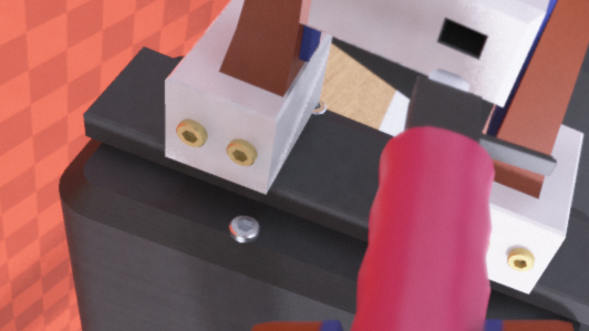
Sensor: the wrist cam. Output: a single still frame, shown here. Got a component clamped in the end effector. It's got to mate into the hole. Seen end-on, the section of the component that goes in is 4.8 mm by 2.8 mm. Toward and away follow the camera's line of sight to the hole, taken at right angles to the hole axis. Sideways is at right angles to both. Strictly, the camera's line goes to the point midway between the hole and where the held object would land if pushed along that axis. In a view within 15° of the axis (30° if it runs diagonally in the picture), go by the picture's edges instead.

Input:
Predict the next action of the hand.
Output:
Tilt the component's rear end 8.6° left and 5.4° to the far side, pivoting on its tip. Twist it 2.1° counterclockwise, as seen from its rear end. Then slide it straight in.

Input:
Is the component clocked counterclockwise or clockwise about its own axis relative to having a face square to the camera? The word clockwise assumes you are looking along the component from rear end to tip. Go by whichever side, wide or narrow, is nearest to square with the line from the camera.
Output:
clockwise
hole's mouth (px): (462, 39)
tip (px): (447, 76)
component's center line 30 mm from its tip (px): (427, 257)
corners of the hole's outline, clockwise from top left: (446, 19), (486, 36), (478, 57), (439, 41)
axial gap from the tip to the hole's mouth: 0.008 m
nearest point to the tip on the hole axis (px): (448, 75)
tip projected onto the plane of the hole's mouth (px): (462, 39)
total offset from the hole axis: 0.000 m
